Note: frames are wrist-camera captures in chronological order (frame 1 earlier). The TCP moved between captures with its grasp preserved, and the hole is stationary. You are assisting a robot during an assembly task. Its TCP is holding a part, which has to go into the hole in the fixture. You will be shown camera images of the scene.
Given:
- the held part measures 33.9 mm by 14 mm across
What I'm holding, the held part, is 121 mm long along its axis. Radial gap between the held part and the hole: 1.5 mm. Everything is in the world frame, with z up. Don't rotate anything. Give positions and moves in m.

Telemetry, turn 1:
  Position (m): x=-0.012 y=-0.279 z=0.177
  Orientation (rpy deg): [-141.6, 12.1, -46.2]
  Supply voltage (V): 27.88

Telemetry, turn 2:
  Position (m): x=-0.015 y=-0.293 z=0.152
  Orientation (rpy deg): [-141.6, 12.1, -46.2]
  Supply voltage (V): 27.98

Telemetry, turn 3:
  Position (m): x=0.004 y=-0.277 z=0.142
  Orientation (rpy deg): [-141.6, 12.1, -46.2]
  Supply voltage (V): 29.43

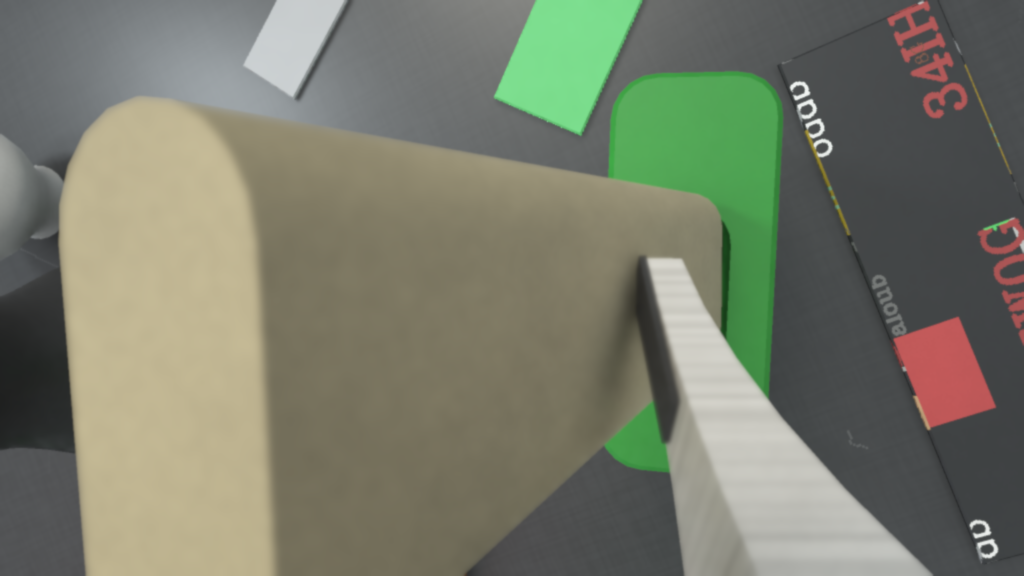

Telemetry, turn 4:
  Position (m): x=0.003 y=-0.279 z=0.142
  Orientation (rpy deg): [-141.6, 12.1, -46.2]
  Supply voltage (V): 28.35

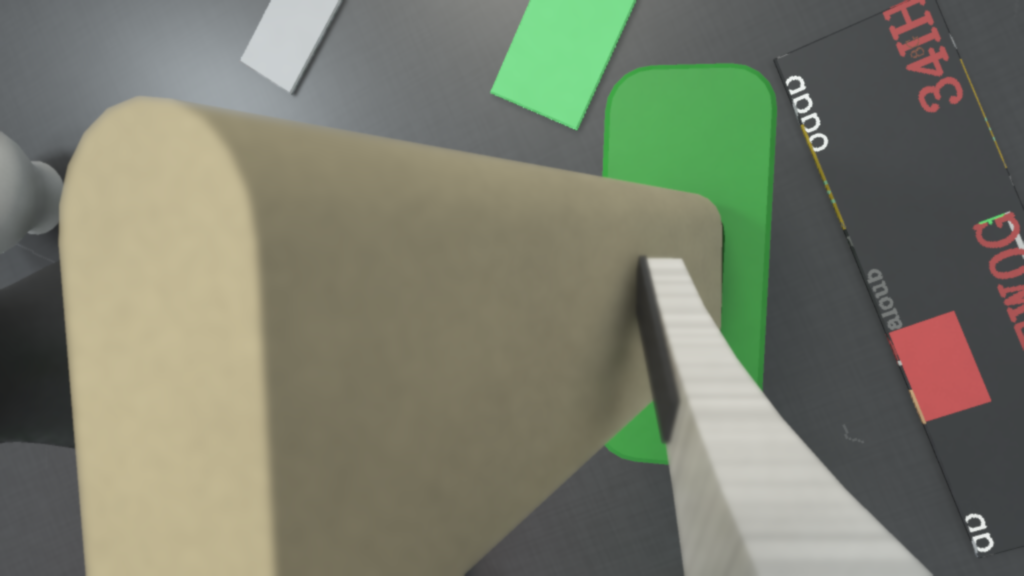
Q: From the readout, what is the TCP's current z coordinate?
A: 0.142
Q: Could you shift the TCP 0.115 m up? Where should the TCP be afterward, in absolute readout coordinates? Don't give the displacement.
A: x=0.003 y=-0.279 z=0.257
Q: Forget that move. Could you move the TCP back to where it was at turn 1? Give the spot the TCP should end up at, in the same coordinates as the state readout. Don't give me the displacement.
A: x=-0.012 y=-0.279 z=0.177
